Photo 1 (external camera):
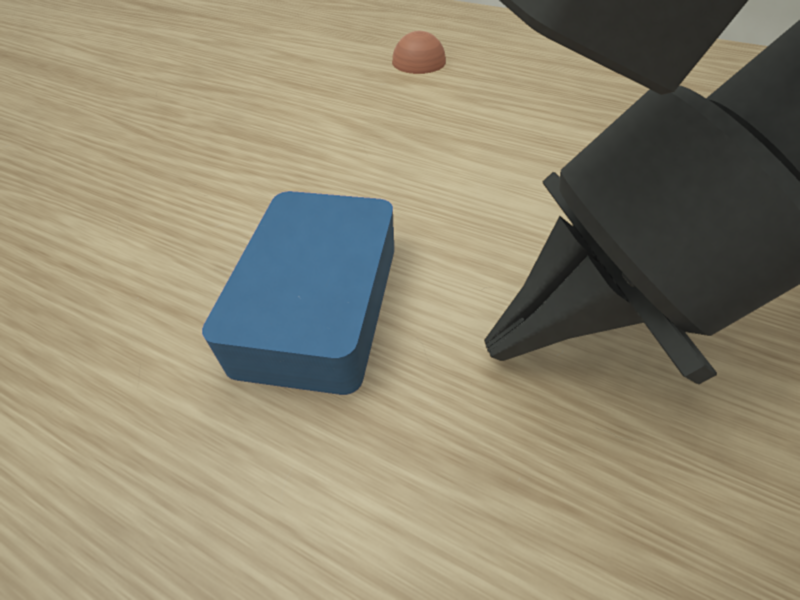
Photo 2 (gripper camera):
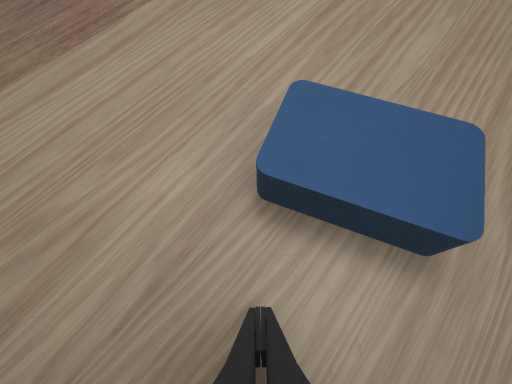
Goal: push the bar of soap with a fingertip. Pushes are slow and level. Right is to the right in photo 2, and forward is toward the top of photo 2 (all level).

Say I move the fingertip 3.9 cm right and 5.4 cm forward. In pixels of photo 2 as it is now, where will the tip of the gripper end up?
[344, 186]

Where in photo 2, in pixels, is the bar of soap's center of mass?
[361, 163]

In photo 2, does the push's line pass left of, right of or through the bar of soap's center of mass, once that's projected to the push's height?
Through it

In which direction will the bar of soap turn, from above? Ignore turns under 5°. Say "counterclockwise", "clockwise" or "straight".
straight
